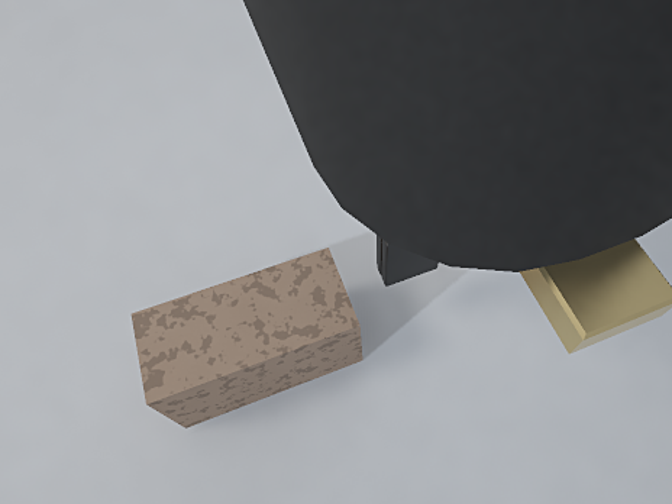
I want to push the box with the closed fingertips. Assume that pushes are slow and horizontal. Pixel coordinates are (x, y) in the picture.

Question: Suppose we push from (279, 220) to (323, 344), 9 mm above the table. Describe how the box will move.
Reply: It slides, and turns clockwise by about 35° (seen from above).
